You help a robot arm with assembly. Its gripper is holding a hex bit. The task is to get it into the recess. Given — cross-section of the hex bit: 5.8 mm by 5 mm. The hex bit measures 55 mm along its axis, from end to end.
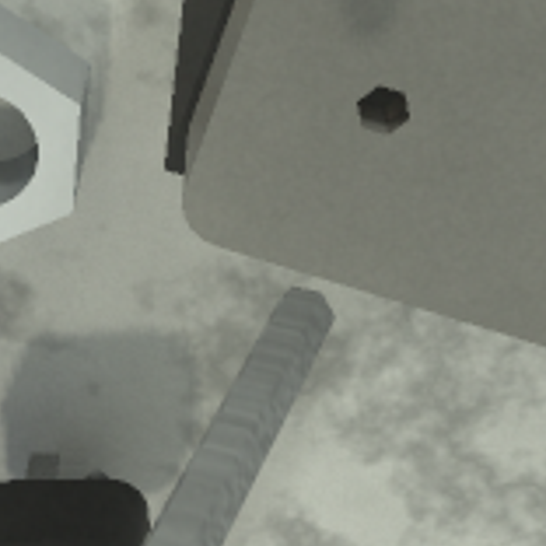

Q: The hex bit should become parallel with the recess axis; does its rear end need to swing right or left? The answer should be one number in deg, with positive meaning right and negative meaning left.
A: 20
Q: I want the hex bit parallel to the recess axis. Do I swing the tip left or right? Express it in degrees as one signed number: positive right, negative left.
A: -20
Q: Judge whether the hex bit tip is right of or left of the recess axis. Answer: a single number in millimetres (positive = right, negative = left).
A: -10.1
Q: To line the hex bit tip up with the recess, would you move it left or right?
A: right
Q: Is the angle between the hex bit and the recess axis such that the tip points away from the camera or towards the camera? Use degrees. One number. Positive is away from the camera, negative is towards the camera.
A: -2
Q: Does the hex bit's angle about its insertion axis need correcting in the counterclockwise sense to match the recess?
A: No.
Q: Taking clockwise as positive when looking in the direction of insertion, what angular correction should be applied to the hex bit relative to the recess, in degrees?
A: 18°
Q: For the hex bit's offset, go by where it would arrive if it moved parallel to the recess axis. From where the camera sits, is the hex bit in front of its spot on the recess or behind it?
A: behind
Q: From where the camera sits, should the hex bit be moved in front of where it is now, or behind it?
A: in front
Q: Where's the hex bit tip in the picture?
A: x=306, y=309
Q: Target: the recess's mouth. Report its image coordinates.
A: x=383, y=110
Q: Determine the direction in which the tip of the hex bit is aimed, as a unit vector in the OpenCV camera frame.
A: [0.33, -0.41, 0.85]
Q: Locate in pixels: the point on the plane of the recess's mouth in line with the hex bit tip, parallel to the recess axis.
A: x=298, y=176
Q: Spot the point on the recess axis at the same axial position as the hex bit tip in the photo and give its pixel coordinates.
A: x=408, y=233
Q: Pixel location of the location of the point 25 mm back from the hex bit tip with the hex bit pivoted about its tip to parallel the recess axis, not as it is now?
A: x=318, y=479
